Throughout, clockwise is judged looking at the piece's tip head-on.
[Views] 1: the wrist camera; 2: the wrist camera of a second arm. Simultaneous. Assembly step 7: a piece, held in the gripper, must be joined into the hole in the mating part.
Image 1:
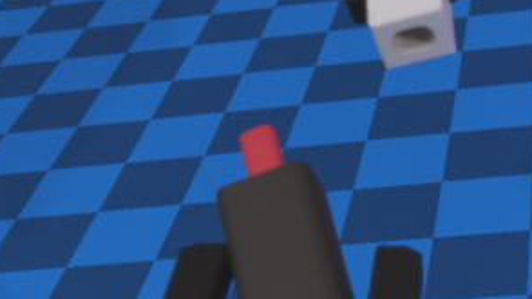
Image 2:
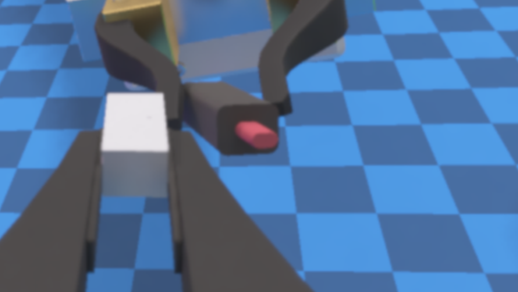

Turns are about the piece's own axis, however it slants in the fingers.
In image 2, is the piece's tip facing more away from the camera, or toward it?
toward
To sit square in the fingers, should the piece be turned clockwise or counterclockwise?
counterclockwise
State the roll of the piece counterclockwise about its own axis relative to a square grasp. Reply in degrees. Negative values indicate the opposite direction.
-10
